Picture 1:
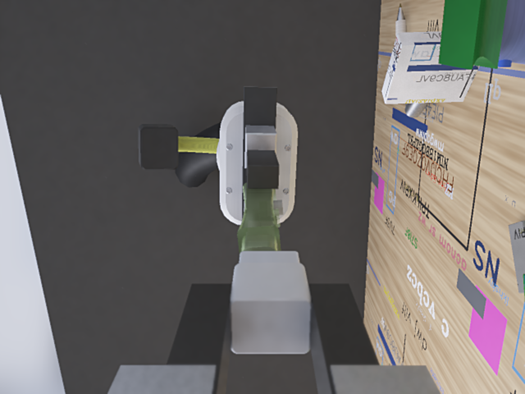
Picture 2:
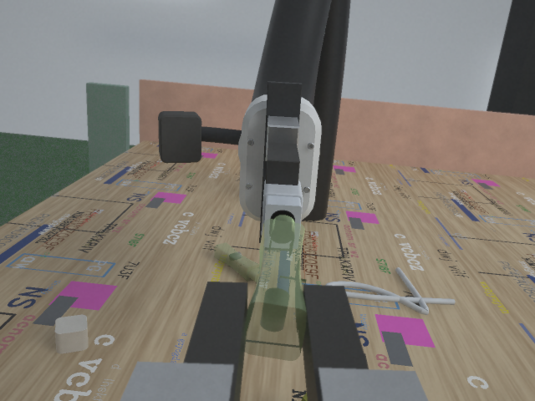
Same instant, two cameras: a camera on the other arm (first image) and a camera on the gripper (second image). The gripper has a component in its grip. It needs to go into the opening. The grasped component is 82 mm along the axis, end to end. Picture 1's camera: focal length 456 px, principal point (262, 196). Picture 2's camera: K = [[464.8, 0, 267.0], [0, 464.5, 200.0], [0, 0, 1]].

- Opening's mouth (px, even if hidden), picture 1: (269, 271)
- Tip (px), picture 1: (259, 257)
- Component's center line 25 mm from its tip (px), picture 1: (259, 234)
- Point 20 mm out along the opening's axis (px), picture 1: (268, 251)
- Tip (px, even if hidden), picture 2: (282, 230)
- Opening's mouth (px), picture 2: (282, 227)
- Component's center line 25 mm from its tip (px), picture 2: (280, 252)
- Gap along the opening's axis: 13.7 mm
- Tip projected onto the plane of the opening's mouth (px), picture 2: (282, 219)
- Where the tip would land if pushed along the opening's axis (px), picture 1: (259, 271)

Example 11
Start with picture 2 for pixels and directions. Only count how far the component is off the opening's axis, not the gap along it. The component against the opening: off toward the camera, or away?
toward the camera

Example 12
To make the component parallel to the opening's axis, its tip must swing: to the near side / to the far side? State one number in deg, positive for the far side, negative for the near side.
0

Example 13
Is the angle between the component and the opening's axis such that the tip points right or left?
Right

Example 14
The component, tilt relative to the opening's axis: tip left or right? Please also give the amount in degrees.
Right, 3°

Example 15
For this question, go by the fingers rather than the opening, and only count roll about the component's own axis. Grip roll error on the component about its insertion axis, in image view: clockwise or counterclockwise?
clockwise

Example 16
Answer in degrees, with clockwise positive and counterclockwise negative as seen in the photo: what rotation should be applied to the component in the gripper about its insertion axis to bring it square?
-7°

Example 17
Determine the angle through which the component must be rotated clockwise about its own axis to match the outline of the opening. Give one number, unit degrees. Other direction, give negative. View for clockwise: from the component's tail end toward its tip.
-5

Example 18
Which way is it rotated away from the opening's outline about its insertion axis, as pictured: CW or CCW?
CW
